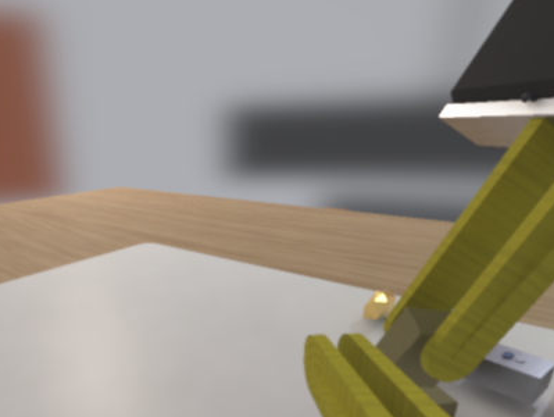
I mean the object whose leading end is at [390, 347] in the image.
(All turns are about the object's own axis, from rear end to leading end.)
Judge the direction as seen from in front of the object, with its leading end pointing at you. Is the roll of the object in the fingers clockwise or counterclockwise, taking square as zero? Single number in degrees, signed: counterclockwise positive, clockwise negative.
-23
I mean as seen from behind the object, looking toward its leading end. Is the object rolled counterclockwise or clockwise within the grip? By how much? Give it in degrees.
counterclockwise, 23 degrees
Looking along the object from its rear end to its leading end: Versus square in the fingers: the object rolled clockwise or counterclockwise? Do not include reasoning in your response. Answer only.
counterclockwise
